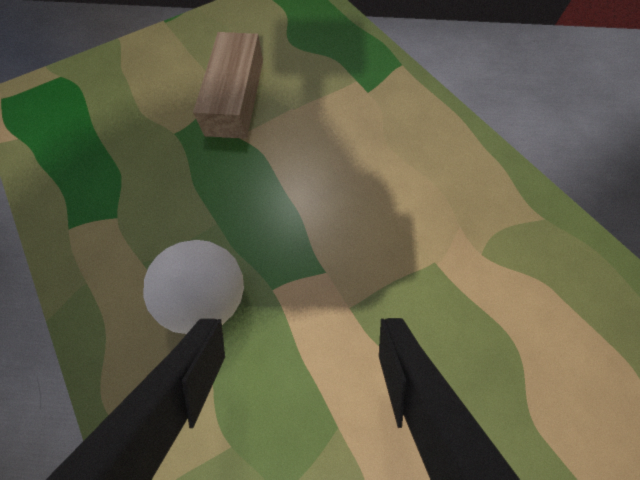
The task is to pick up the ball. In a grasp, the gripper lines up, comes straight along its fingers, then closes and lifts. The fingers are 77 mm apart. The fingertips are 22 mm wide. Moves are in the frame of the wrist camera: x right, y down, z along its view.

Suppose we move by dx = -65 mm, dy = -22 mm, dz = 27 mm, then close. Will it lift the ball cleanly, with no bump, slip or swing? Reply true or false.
true
